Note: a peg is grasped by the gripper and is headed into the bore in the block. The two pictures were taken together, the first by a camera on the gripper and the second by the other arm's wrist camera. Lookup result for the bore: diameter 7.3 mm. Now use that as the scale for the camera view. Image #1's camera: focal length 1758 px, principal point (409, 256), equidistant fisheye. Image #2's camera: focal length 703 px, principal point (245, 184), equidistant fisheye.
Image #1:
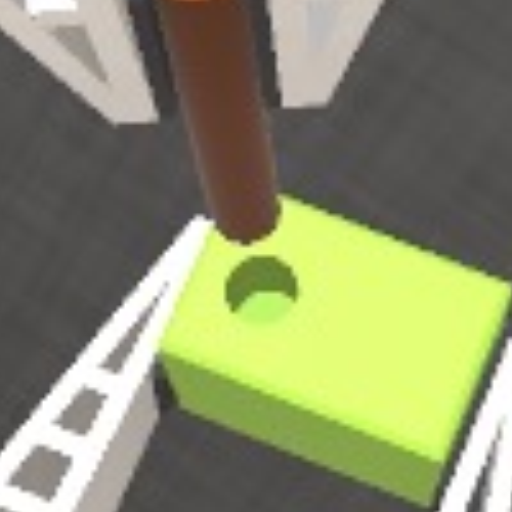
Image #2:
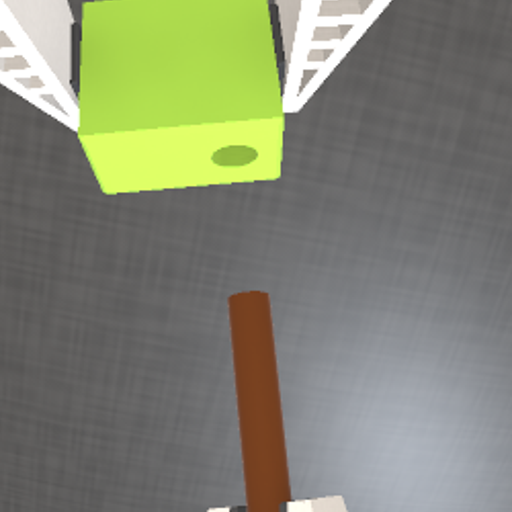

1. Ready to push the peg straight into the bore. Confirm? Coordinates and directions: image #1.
Yes. It's lined up and straight, so slide it straight in.
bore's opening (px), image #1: (261, 290)
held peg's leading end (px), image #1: (245, 211)
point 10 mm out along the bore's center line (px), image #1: (255, 257)
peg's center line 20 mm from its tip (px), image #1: (227, 120)
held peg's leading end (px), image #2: (248, 297)
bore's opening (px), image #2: (234, 156)
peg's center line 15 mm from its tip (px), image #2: (258, 402)
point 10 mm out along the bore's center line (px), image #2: (240, 215)
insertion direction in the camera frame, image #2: [-0.09, -0.90, 0.43]
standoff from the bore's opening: 22.7 mm
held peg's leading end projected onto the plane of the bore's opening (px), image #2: (234, 156)
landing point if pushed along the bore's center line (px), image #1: (261, 290)
